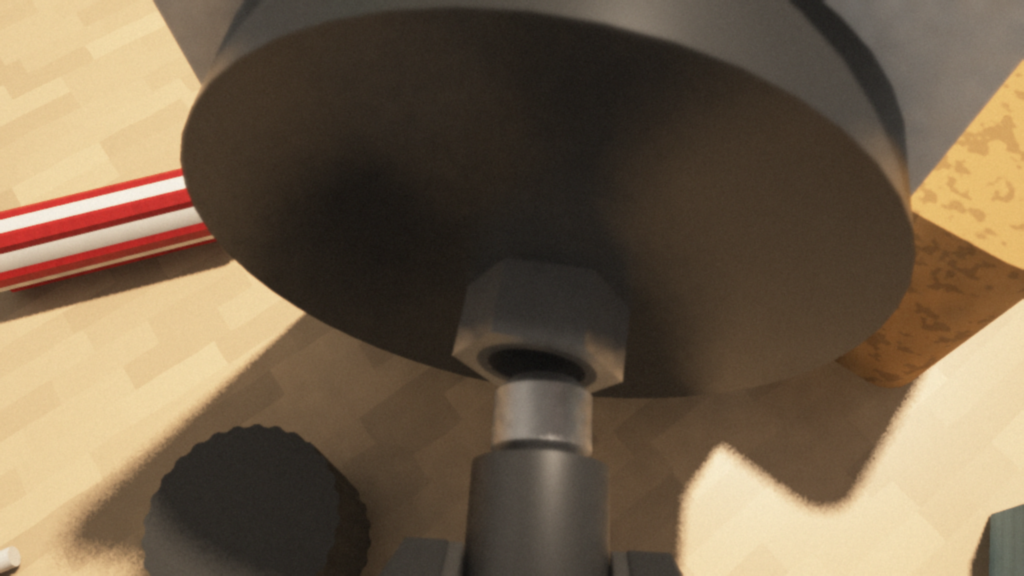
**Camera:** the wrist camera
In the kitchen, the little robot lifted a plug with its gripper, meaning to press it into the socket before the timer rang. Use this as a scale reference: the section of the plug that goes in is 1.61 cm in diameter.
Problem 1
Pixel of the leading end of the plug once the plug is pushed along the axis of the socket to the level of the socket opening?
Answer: (546, 367)
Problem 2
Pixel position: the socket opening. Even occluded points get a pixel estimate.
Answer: (536, 368)
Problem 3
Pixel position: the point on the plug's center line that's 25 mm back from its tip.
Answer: (537, 540)
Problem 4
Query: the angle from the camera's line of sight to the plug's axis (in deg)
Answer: 71°
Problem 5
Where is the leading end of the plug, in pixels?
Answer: (544, 383)
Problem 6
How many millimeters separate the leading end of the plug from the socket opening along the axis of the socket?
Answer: 2.7 mm
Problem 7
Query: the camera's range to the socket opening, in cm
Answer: 12.5 cm
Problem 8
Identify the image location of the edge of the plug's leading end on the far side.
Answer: (542, 393)
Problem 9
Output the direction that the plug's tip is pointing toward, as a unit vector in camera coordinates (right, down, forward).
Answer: [0.06, -0.89, 0.45]
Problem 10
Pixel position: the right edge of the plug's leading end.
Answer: (577, 385)
